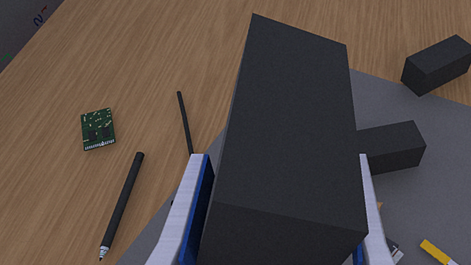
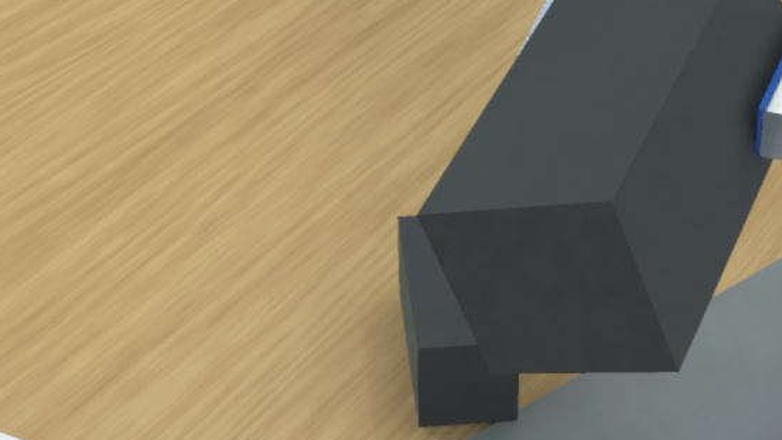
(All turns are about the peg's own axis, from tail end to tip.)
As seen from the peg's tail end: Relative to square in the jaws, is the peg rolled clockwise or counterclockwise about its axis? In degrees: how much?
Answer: 19.7° clockwise
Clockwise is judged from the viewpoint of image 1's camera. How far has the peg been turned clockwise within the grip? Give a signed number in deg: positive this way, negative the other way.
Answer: 19.7
